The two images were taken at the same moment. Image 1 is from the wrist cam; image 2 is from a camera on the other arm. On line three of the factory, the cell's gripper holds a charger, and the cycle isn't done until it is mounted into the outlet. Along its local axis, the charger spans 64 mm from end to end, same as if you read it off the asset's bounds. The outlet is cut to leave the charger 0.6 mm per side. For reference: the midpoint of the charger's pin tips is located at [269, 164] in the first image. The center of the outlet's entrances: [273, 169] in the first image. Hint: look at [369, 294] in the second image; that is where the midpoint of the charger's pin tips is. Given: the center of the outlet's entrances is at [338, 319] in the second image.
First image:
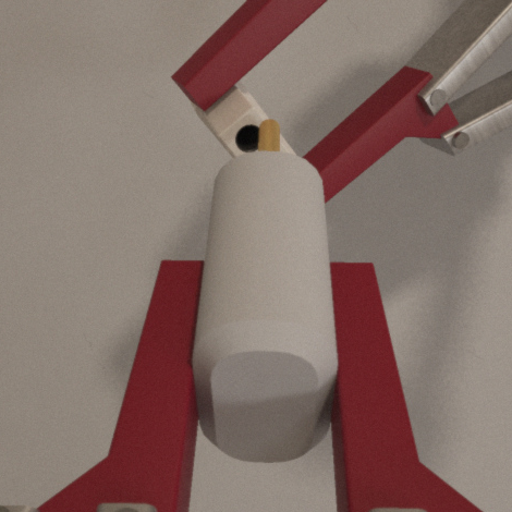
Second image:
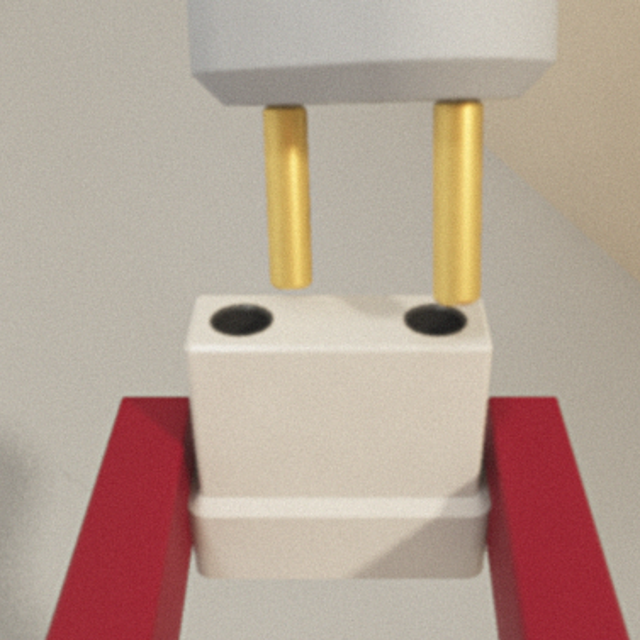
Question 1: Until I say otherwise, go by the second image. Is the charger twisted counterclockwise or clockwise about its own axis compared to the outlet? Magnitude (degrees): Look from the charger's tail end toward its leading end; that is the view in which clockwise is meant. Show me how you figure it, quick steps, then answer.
Across its leading end, its midline runs from [275, 285] to [476, 304]
Matched to the outlet, that would run from [249, 296] to [489, 292]
So it's rolled about 34° clockwise
Final answer: 34° clockwise
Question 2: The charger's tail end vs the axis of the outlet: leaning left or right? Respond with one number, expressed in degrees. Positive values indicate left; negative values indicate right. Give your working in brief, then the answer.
Leading end at [369, 294]
20 mm back along its center line: [366, 77]
If it were straight, that would be at [372, 89]
The difference has a component of 5.5 px left
At about 11.38 px/mm, that's 5.5 / 11.38 = 0.5 mm
Its tail end leans asin(0.5 / 20) = 1° that way, so its leading end points right
Final answer: 1
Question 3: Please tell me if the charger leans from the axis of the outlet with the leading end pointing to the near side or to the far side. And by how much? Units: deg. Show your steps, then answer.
If it were straight, the charger would be seen about 60° from end-on
It's seen about 80° from end-on
Its tail end leans 80 - 60 = 20° to the far side, so its leading end points to the near side
Final answer: 20° to the near side
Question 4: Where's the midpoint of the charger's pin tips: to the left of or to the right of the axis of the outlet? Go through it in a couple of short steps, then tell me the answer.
Leading end at [369, 294], outlet at [338, 319]
Gap along the axis ≈ 2.8 mm
Pushed straight in, it lands at [369, 319]
Its miss has a component of 30.6 px right
Scale that way ≈ 10.19 px/mm
Offset = 30.6 / 10.19 = 3.0 mm
Final answer: right
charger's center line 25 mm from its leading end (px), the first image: [267, 239]
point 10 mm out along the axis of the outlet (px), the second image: [338, 227]
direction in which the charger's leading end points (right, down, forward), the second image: [0.02, 0.96, 0.27]
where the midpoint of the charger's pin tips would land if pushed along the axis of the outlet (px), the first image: [266, 160]
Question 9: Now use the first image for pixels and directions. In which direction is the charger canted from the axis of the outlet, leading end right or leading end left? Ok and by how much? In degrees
16° right
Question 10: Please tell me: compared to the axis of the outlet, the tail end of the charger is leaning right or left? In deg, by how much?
16° left
